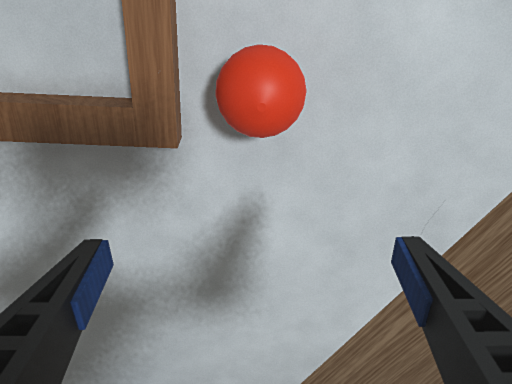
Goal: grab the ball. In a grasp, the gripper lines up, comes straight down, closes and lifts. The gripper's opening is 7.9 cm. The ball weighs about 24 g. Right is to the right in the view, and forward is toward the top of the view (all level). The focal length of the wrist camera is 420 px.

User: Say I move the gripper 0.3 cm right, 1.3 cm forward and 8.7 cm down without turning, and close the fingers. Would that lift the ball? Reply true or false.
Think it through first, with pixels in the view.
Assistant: Open fingertips: (170, 105) and (347, 104)
Their height above the table: 3.5 cm
Way in: clear.
The fingers overlap it by 0.7 cm from their tips.
They meet a corner or a slope.
That's too steep for friction to hold.
Answer: false

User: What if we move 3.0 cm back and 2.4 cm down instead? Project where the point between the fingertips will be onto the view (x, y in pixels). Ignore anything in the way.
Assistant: (252, 273)
